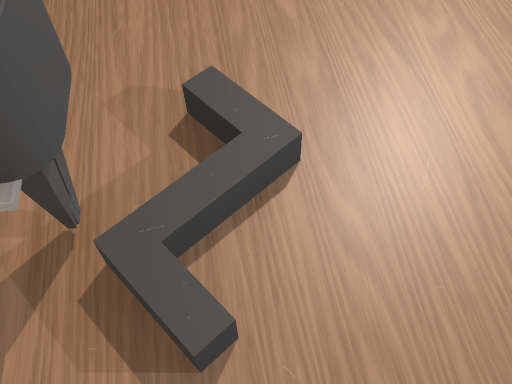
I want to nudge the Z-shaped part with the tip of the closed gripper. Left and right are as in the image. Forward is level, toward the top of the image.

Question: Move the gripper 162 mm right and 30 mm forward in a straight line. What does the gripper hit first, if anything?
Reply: The Z-shaped part
